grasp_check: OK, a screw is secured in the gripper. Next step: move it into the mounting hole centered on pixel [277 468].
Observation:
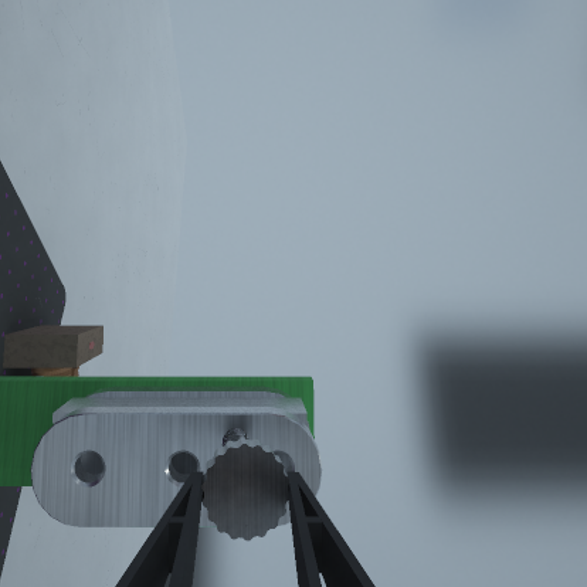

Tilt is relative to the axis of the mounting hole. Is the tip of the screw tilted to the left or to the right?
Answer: The tip is tilted to the left.
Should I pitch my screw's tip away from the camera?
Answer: No.
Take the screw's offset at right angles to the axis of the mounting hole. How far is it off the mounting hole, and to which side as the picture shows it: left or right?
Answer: 12 mm to the left
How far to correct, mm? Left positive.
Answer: -12 mm
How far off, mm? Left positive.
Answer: 12 mm
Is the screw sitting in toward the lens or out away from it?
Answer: in
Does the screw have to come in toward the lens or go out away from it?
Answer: out
